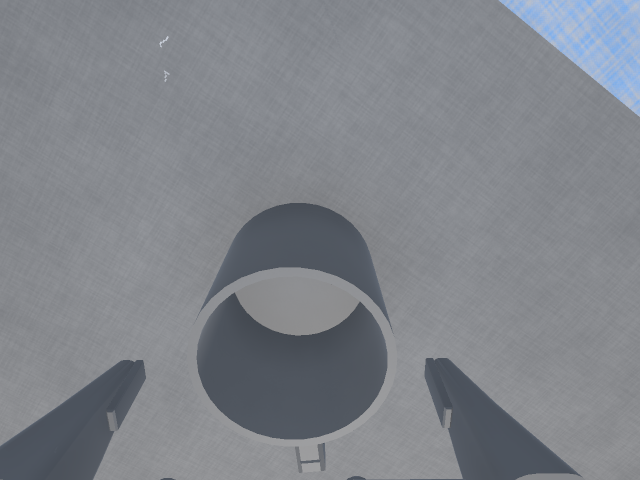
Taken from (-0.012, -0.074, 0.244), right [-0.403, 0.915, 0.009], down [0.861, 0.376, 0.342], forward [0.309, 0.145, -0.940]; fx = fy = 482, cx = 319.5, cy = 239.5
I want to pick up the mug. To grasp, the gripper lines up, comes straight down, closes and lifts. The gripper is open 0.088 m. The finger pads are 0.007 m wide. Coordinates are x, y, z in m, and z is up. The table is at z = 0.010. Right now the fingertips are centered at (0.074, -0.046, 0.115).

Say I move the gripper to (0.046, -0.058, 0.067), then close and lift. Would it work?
No
